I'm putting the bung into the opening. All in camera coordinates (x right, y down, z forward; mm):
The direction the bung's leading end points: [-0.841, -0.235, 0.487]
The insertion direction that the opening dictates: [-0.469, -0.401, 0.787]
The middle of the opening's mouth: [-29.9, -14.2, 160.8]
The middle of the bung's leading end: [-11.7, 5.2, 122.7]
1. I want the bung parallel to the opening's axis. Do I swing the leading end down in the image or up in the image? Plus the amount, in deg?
up, 1°
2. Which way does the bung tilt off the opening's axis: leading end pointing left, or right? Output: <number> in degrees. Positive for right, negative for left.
-29
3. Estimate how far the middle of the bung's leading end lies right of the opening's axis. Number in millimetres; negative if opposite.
-3.9
